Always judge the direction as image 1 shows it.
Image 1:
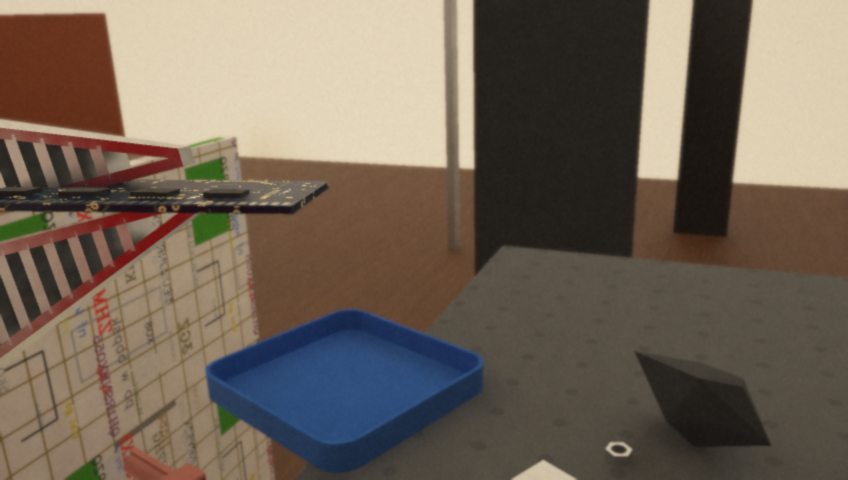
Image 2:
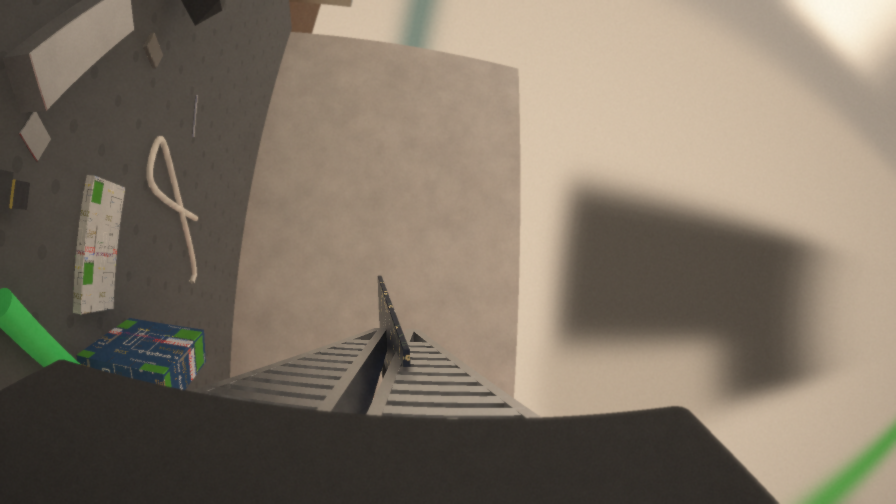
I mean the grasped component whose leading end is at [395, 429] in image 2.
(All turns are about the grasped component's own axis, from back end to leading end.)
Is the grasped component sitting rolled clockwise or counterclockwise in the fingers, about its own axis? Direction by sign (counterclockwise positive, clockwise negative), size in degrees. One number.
-15

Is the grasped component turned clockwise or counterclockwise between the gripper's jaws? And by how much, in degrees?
Clockwise, 15 degrees
